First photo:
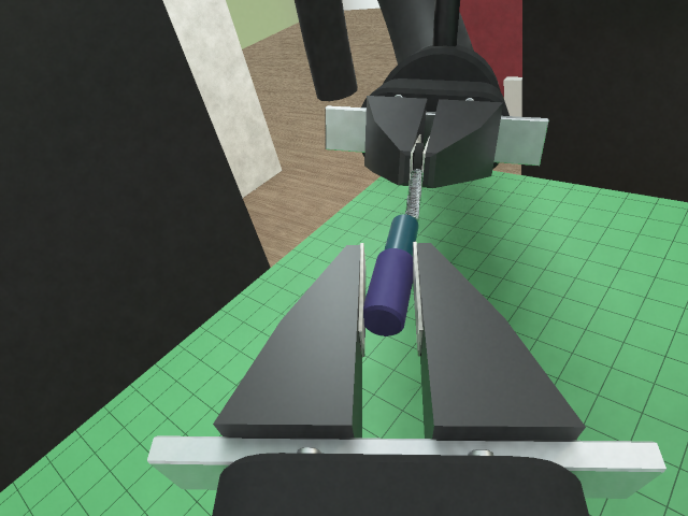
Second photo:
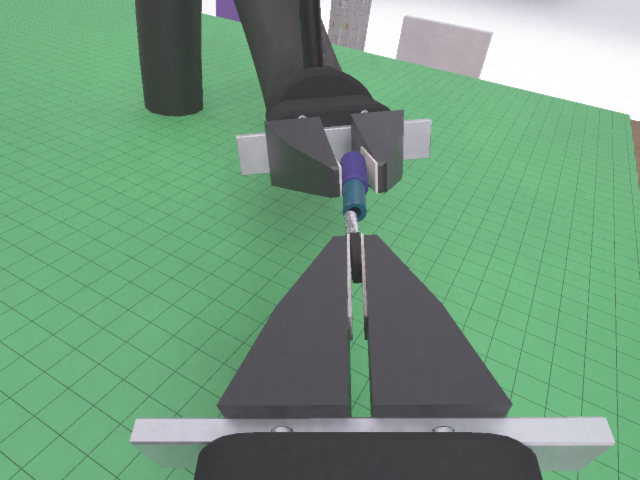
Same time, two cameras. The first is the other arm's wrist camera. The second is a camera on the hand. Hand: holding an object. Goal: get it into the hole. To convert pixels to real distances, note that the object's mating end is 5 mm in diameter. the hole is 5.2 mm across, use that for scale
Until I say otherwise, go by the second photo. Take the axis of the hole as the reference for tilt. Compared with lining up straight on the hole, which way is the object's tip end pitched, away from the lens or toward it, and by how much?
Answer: Away from the lens, 7°

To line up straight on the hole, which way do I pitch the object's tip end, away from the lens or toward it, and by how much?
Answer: Toward the lens, 7°

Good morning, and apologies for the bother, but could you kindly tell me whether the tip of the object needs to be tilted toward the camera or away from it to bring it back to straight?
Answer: Toward

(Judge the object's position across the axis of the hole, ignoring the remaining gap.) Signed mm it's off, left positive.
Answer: 1.8 mm

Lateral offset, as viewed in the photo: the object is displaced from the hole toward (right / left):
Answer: Left

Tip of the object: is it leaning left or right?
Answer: Left.
